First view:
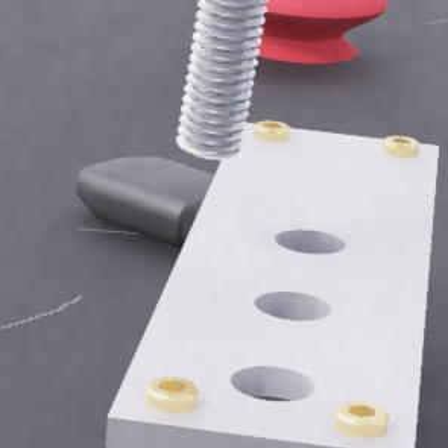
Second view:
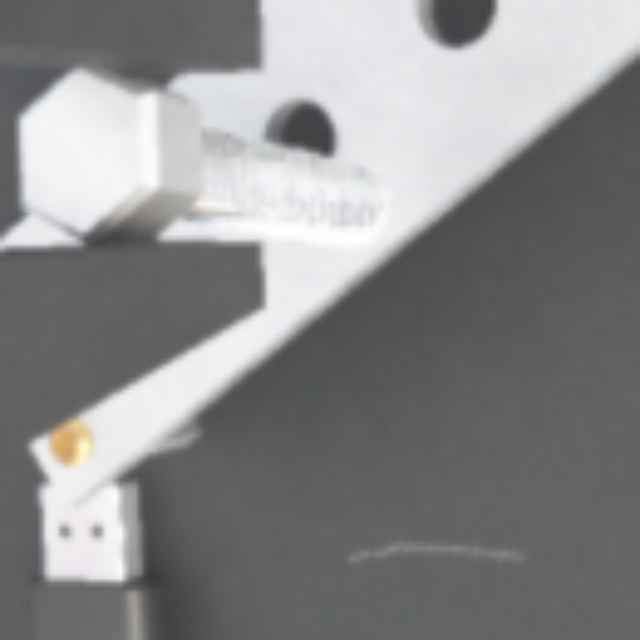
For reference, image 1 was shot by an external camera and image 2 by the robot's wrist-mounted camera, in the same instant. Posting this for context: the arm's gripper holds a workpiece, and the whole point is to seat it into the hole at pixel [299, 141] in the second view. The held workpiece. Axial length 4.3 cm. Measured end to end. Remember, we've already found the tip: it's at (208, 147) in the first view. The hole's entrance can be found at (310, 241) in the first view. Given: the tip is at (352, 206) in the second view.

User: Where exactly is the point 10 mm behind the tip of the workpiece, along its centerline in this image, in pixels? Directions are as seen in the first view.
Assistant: (222, 67)

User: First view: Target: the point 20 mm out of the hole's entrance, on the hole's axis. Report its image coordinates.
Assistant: (327, 84)

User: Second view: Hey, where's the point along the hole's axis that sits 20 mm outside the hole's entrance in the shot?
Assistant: (195, 137)

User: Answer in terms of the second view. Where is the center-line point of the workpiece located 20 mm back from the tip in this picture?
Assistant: (243, 184)

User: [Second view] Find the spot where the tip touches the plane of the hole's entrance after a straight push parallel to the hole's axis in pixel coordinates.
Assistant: (410, 204)

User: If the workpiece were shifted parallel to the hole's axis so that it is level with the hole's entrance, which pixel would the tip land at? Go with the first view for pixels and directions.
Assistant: (200, 245)

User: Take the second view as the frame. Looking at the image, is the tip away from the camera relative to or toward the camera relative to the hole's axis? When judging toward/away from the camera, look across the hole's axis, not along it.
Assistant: toward

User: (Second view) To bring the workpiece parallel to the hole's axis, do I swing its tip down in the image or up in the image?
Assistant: up

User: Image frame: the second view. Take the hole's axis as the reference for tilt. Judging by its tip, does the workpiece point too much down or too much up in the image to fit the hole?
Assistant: down

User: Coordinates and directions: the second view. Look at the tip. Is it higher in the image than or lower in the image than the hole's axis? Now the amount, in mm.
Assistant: 6.5 mm lower

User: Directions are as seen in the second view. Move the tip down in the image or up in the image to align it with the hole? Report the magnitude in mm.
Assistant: 6.5 mm up
